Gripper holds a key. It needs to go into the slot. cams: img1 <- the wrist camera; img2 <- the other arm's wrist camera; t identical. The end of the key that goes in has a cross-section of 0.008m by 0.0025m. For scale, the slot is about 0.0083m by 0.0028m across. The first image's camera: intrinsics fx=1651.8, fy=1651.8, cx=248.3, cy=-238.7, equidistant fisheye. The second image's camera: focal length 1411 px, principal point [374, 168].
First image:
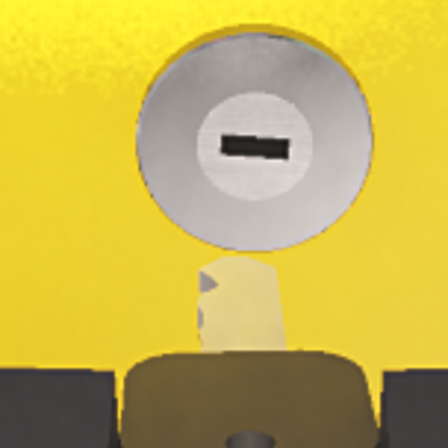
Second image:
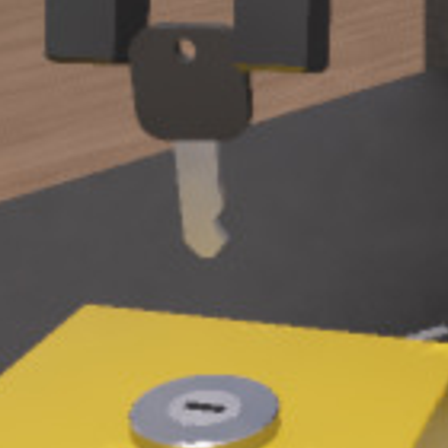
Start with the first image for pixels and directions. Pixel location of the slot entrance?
[254, 146]
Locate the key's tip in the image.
[235, 267]
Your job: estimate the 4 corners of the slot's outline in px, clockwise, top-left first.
[221, 133], [290, 138], [288, 160], [219, 154]
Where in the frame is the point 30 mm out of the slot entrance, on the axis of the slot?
[259, 252]
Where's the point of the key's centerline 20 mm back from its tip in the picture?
[241, 354]
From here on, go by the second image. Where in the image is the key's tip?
[209, 254]
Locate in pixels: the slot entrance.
[204, 407]
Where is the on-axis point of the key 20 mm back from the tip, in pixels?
[198, 152]
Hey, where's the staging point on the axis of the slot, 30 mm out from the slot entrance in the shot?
[194, 263]
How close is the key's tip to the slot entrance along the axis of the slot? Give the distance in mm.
31.6 mm
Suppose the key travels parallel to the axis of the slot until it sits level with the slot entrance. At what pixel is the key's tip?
[218, 405]
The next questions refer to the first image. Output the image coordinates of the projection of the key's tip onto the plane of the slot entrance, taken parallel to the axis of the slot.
[233, 155]
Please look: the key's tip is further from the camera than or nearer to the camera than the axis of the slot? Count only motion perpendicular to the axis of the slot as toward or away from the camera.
Further
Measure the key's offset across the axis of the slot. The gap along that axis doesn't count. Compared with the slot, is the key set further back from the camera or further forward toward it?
Further back
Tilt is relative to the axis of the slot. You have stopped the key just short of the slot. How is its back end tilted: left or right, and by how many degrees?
Right, 2°
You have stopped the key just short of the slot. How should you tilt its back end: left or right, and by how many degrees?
Left, 2°
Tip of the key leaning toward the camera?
No
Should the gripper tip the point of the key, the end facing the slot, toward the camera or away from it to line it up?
Toward the camera
